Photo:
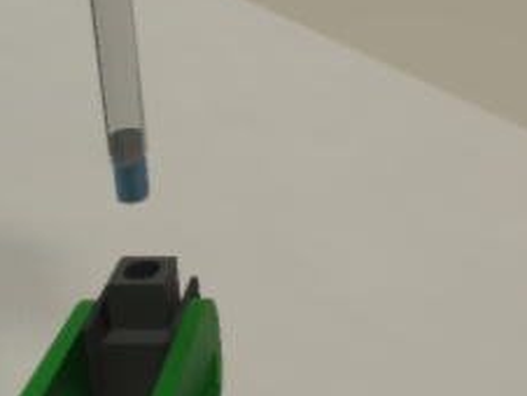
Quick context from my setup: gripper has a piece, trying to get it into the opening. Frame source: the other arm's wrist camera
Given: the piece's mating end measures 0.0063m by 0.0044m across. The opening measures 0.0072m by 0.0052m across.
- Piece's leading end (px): (133, 196)
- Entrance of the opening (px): (142, 270)
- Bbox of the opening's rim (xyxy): [123, 260, 160, 279]
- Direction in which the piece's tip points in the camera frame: [0.01, 0.91, 0.41]
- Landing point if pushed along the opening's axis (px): (142, 270)
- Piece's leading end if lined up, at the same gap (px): (133, 196)
